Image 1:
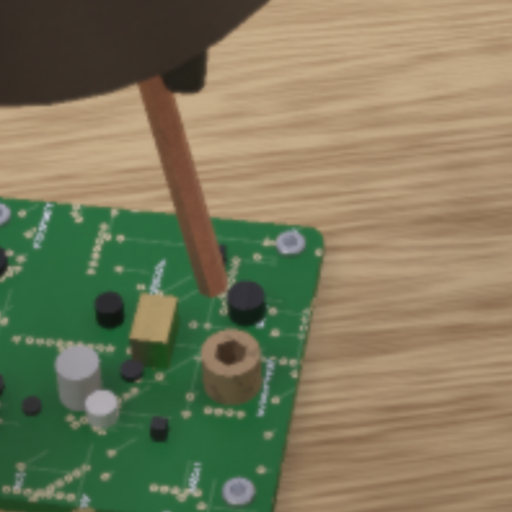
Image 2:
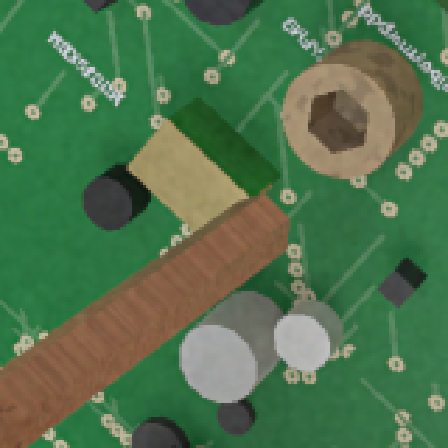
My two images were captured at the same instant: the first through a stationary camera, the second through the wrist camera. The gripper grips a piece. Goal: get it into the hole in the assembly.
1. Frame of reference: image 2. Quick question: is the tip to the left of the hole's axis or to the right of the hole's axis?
Right

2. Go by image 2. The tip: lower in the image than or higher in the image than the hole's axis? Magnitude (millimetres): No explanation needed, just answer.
2.3 mm lower

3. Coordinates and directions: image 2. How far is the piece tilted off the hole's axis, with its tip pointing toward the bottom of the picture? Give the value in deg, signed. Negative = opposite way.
-5

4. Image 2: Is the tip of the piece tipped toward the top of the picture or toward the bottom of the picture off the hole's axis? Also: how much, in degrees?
5 degrees up

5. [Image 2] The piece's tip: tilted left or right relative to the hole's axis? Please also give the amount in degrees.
11 degrees right

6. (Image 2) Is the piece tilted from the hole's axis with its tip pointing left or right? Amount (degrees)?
11 degrees right
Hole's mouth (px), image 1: (230, 352)
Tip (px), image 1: (214, 288)
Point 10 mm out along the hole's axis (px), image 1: (227, 310)
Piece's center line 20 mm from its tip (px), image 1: (185, 191)
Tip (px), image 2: (265, 222)
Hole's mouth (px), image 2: (338, 121)
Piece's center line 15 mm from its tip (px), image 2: (145, 310)
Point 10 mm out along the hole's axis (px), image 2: (291, 161)
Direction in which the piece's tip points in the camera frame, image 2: [0.56, -0.30, 0.77]
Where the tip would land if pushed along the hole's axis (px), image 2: (347, 149)
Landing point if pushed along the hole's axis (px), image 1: (220, 361)
